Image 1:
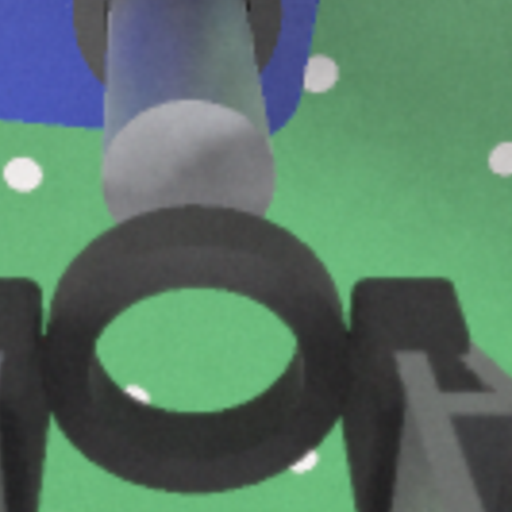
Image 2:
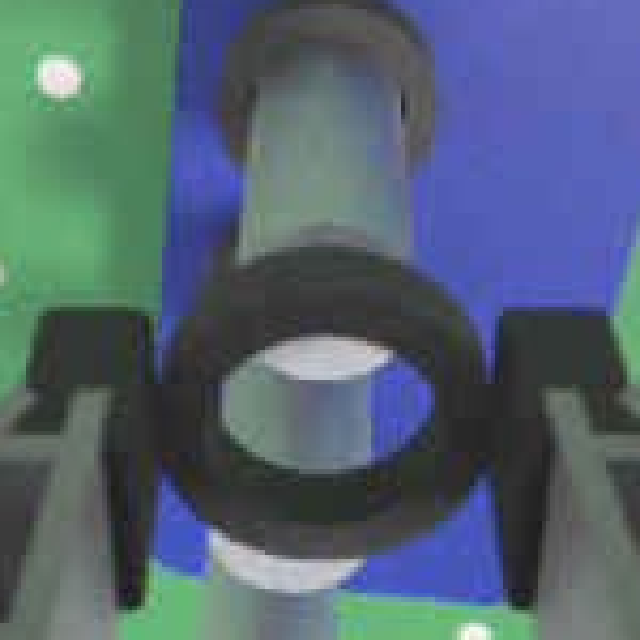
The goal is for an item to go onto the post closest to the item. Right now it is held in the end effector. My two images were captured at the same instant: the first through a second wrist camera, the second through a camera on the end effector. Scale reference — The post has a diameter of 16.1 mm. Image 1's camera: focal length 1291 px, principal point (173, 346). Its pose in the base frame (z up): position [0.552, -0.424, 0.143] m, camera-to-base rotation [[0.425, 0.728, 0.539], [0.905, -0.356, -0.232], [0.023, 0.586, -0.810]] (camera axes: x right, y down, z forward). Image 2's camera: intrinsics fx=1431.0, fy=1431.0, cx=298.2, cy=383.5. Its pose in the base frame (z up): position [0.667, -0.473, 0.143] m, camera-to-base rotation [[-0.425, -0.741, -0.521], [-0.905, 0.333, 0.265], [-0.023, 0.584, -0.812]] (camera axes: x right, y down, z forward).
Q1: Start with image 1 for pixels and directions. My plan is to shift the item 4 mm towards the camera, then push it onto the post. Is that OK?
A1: Yes. It's already straight, so go ahead.
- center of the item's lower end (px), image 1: (195, 332)
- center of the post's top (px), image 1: (188, 181)
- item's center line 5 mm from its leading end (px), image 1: (196, 368)
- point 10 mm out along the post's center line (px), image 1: (192, 237)
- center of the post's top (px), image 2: (324, 305)
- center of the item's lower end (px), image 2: (323, 384)
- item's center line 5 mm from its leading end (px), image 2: (324, 424)
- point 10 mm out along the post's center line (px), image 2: (323, 371)
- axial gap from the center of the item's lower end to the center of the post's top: 18 mm
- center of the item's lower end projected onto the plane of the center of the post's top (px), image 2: (325, 262)
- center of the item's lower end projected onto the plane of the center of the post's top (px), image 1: (188, 222)
